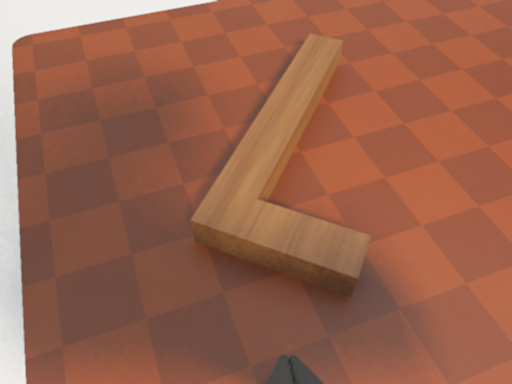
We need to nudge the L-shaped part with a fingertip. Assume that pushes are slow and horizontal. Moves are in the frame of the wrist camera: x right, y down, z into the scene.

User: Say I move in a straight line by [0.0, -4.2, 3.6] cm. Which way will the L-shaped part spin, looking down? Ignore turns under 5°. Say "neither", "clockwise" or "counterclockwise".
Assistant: neither
